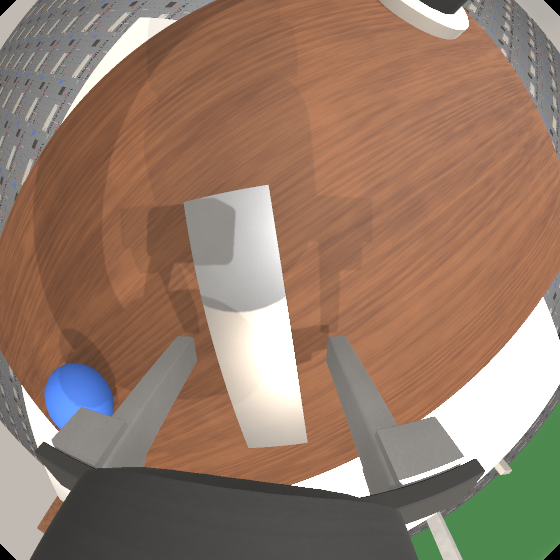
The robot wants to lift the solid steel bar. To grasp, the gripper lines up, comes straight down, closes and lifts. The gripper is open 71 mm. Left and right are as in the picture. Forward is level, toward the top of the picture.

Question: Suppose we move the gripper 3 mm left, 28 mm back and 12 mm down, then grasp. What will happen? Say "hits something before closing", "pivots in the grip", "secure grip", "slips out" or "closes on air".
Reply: pivots in the grip
